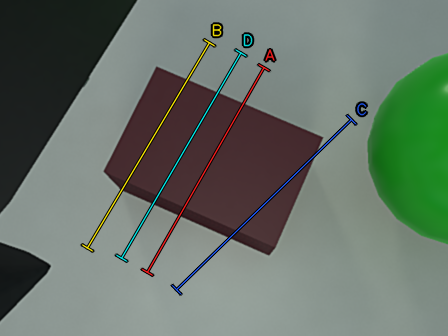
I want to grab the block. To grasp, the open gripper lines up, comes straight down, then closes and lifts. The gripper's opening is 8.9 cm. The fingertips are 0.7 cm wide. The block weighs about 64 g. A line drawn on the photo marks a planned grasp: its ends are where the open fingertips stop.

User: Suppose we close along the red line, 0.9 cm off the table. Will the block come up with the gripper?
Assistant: Yes
